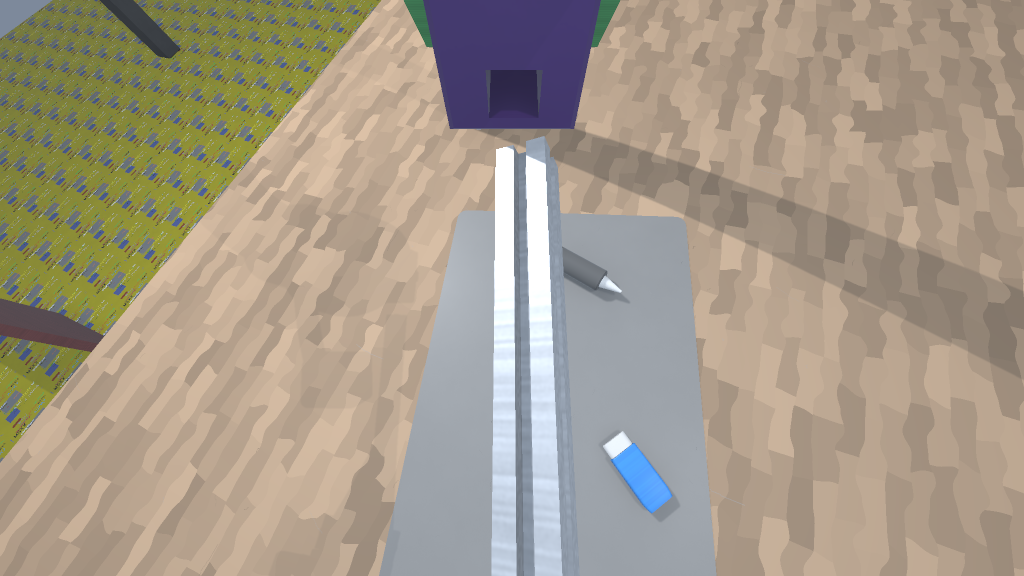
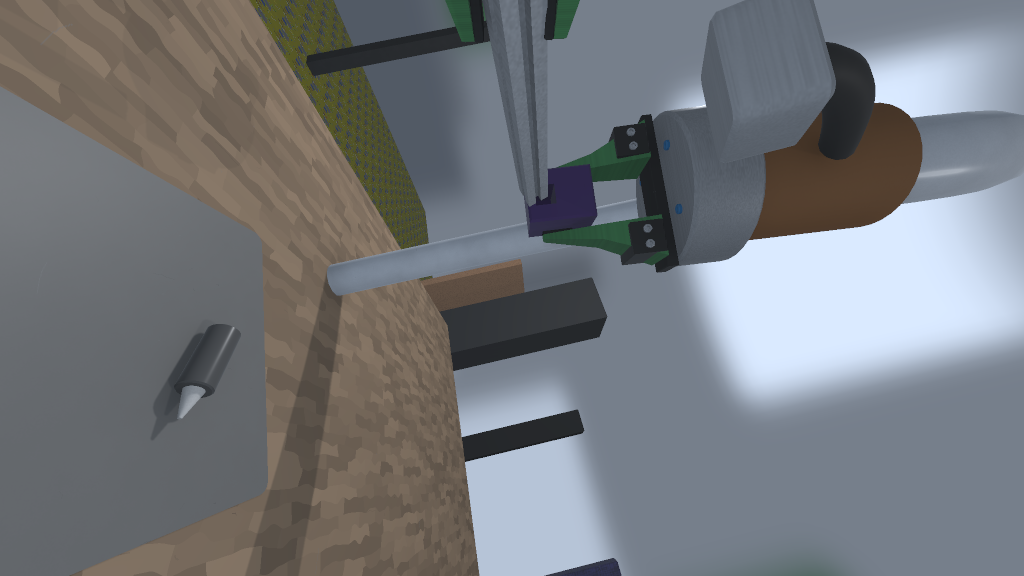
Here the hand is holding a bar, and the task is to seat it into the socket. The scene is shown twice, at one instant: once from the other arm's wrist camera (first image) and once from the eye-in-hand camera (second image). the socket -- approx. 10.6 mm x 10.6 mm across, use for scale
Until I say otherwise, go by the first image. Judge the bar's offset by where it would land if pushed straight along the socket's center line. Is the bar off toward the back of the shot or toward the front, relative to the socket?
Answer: Toward the back
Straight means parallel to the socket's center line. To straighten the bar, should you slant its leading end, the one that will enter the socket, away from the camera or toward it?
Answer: away
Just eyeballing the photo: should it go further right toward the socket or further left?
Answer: It should go further left.
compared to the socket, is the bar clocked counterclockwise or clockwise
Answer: counterclockwise
